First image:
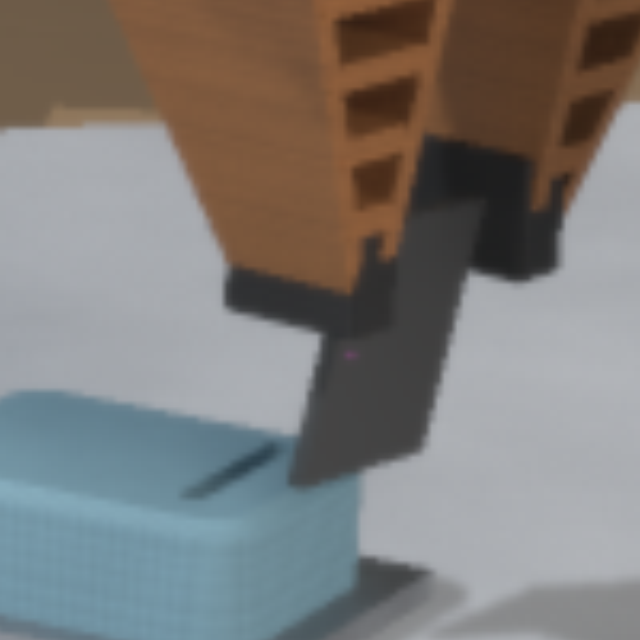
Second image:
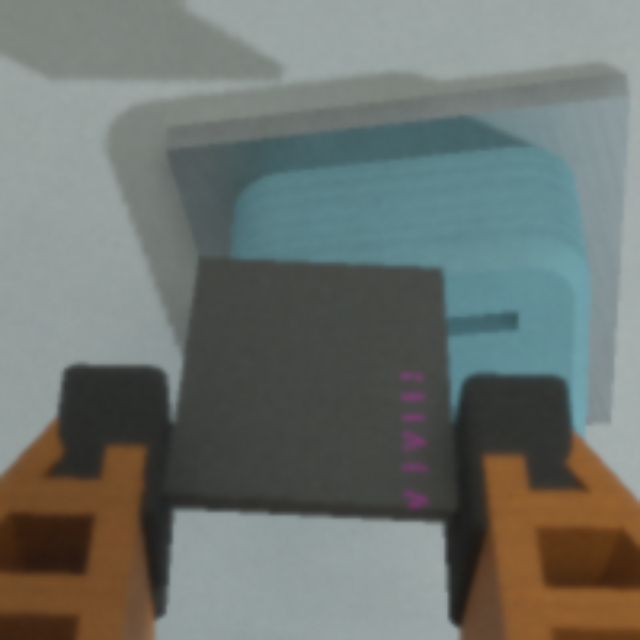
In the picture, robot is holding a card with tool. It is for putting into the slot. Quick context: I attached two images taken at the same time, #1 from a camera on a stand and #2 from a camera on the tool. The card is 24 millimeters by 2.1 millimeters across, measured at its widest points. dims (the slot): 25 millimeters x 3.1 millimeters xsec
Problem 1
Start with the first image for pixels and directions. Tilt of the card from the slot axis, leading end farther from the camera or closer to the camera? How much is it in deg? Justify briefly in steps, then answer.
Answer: If it were straight, the card would be seen about 73° from end-on
It's seen about 68° from end-on
Its back end leans 73 - 68 = 5° closer to the camera, so its leading end points farther from the camera
Final answer: 5° farther

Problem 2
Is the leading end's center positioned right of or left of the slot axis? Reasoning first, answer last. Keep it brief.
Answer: Leading end at (355, 468), slot at (237, 470)
Gap along the axis ≈ 0.7 mm
Pushed straight in, it lands at (355, 474)
Its miss has a component of 118.0 px right
Scale that way ≈ 8.83 px/mm
Offset = 118.0 / 8.83 = 13.4 mm
Final answer: Right

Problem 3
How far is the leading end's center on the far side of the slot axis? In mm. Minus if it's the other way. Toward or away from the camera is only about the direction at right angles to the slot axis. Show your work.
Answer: The first image: leading end at (355, 468), slot at (237, 470)
The second image: leading end at (320, 269), slot at (397, 331)
Let g be the gap along the axis, d the offset away from the first image's camera, and s the offset to the right in the first image
s ≈ 13.4 mm
In the first image it looks 0.9 mm out along the axis: 0.95 g + 0.3 d = 0.9
In the second image it looks -7.3 mm across the axis (right is positive): -0.88 d - 0.48 s = -7.3
Solving: g = 0.6 mm, d = 1.0 mm
Final answer: 1.0

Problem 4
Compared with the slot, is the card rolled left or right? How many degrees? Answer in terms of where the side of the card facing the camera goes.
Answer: 10° left

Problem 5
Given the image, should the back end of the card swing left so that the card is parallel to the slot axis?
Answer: Yes
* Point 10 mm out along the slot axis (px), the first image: (241, 385)
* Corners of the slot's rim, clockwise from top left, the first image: (174, 496), (273, 441), (297, 445), (199, 500)
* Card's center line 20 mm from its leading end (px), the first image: (395, 307)
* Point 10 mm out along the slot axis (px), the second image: (400, 408)
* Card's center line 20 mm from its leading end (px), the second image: (314, 408)
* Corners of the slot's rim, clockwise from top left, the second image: (278, 333), (517, 311), (518, 330), (283, 351)
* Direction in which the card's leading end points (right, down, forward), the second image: [0.06, -0.69, 0.72]
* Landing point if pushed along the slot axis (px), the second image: (320, 264)

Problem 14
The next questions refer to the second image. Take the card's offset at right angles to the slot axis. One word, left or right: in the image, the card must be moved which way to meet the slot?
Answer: right

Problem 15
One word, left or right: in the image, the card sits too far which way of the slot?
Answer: left
